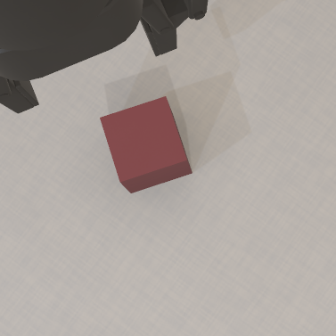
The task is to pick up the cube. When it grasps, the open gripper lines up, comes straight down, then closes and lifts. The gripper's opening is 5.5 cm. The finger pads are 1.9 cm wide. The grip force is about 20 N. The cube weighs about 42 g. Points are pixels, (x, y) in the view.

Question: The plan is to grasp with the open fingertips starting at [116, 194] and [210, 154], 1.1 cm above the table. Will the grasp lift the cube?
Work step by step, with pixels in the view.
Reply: Way in: clear.
The fingers overlap it by 2.5 cm from their tips.
Width at the pads: 3.5 cm
Once gripped, the pads press on it head-on.
Weight: about 42 g
Center of mass: [147, 146], 1.5 cm horizontally from the middle of where it's gripped
The pads can hold that.
Answer: Yes
